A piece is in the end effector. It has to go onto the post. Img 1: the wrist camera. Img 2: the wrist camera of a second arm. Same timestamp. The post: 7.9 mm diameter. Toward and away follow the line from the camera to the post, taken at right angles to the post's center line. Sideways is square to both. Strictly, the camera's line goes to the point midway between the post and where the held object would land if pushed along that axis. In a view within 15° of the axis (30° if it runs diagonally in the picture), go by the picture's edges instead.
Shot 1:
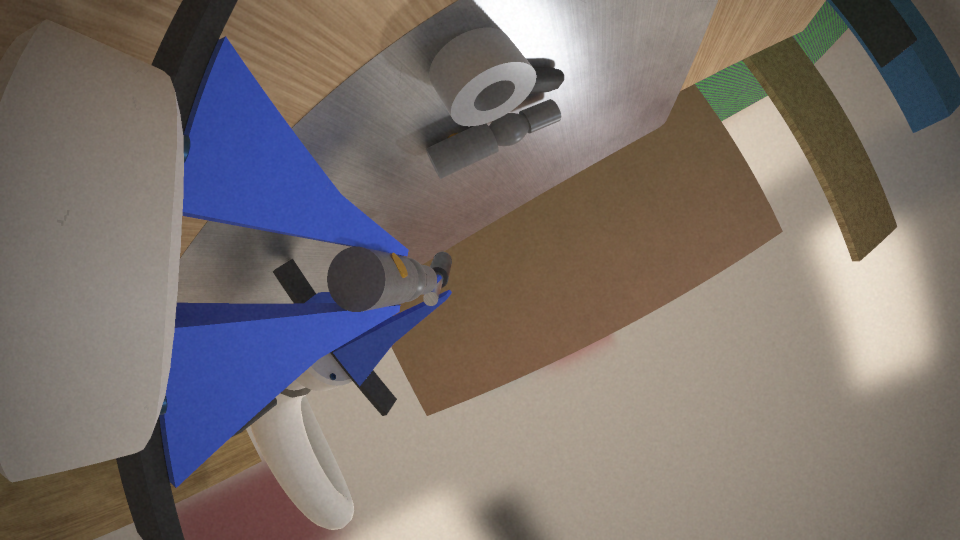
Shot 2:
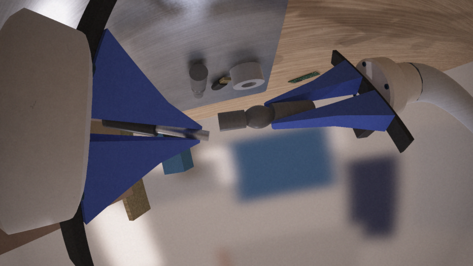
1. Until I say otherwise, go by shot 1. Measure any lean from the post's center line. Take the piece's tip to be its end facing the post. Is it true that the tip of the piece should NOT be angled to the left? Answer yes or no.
no
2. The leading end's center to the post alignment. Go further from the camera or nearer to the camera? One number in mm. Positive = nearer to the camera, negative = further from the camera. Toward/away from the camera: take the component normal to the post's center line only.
-10
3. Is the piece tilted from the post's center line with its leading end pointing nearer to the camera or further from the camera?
Further
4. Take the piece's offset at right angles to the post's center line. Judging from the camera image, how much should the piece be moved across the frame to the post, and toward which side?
7 mm toward the right
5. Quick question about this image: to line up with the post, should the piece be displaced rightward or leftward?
It should be displaced rightward.
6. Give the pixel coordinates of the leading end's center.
(423, 279)
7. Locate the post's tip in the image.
(430, 298)
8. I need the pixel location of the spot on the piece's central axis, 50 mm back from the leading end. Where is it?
(389, 279)
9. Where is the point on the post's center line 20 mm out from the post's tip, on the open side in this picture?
(426, 312)
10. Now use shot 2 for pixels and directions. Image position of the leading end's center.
(218, 122)
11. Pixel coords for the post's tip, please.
(208, 136)
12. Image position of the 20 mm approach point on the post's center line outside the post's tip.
(234, 140)
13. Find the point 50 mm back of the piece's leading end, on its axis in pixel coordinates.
(279, 114)
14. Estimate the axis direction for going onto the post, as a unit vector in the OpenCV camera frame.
[-0.99, -0.15, -0.07]
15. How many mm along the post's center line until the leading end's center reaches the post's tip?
6 mm
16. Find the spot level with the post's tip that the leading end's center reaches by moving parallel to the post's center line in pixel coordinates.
(211, 121)
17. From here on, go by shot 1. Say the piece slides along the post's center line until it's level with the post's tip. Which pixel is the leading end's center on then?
(424, 276)
